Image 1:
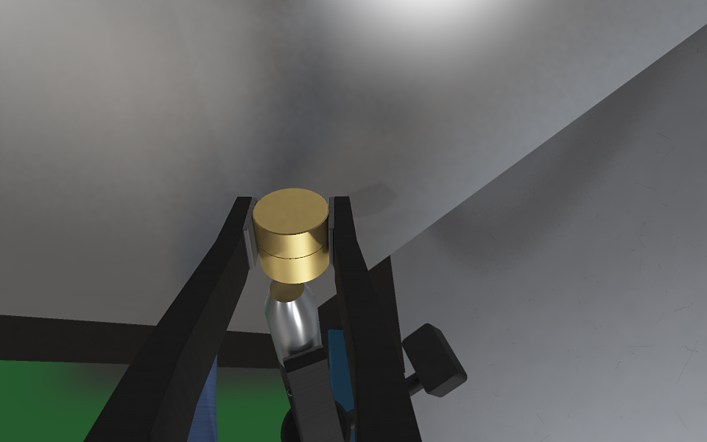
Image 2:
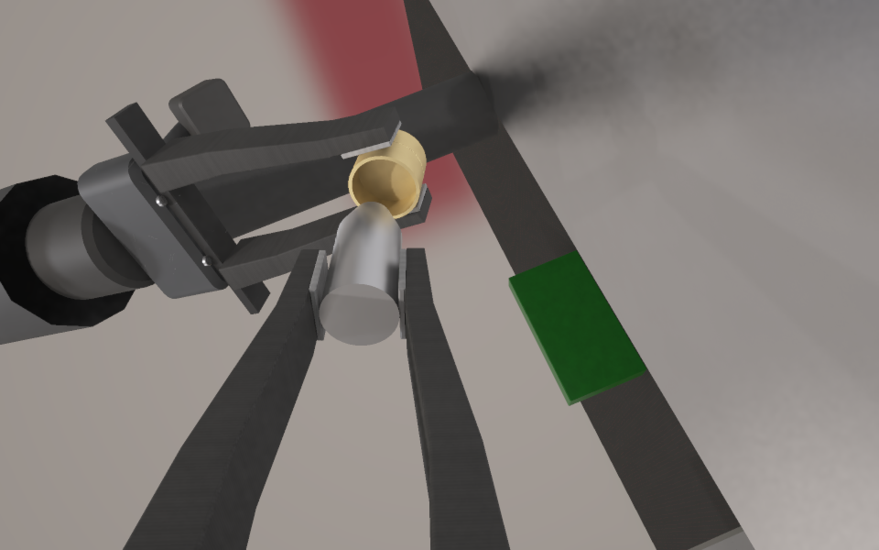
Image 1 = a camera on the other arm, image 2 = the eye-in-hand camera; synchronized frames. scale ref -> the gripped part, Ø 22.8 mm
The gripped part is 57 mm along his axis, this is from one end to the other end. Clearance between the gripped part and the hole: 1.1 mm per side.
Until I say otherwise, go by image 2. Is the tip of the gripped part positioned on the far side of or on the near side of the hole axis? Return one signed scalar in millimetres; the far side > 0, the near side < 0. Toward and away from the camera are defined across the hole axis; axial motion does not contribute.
6
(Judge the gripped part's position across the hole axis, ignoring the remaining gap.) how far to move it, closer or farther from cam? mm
closer, 6 mm
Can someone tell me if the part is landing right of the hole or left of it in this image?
It's landing left of it.
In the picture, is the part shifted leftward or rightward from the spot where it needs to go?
It's shifted leftward.
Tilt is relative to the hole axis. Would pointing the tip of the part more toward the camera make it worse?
No
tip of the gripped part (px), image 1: (286, 287)
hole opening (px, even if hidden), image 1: (295, 257)
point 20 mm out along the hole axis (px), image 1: (299, 291)
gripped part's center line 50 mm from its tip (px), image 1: (298, 344)
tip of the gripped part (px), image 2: (372, 218)
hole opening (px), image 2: (383, 189)
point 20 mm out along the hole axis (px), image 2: (374, 217)
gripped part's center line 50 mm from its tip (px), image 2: (361, 301)
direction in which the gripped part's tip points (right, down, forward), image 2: [-0.04, -0.58, 0.82]
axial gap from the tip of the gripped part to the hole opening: 13 mm
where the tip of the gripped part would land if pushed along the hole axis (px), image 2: (378, 200)
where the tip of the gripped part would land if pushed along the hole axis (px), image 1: (284, 265)
